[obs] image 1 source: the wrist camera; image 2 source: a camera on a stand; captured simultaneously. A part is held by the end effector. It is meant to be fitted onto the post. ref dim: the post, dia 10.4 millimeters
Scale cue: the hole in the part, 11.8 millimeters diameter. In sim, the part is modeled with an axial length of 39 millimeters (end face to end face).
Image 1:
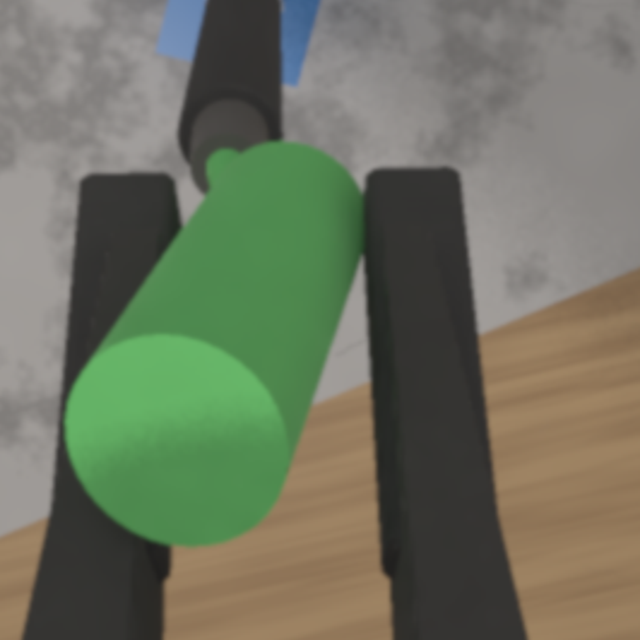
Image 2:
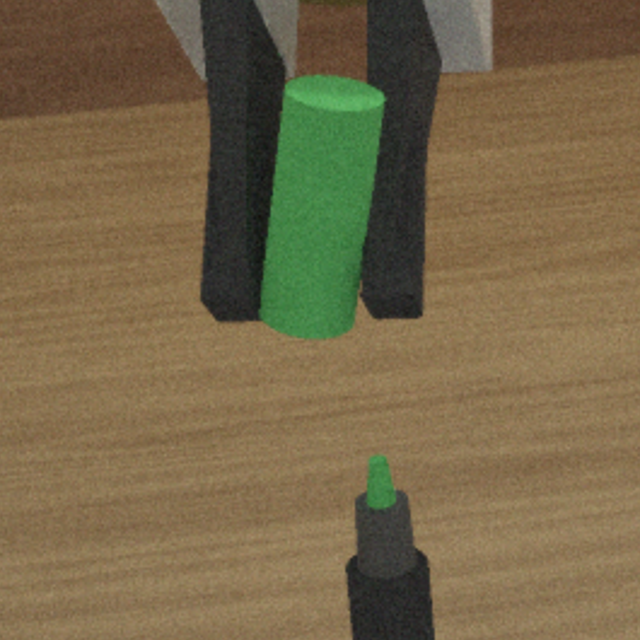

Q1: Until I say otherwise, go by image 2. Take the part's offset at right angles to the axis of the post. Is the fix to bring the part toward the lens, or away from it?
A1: Away from the lens, 8.1 mm.

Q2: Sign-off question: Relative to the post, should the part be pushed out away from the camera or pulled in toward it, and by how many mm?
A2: Out away from the camera, 8.1 mm

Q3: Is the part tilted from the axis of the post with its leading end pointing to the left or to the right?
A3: left

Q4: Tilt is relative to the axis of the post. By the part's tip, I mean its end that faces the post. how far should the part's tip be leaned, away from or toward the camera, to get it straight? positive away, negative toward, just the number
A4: -3°

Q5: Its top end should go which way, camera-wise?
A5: Away from the camera.
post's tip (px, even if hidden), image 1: [224, 192]
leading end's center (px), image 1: [289, 217]
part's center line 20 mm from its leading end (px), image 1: [240, 313]
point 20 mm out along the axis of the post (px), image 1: [216, 264]
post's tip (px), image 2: [377, 458]
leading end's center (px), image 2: [306, 318]
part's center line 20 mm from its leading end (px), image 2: [320, 204]
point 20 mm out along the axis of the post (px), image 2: [368, 352]
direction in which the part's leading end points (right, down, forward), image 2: [-0.13, 0.92, 0.37]
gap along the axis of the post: 30.8 mm
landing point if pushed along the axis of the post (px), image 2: [323, 487]
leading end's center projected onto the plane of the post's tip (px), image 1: [286, 114]
